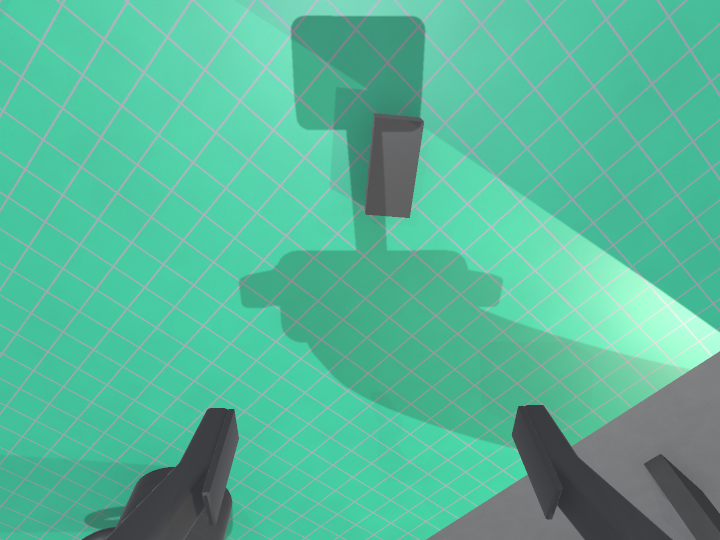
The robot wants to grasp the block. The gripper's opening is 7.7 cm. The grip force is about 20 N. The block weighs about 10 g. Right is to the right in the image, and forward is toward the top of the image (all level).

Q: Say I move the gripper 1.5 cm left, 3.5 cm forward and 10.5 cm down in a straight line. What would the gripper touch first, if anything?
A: Nothing
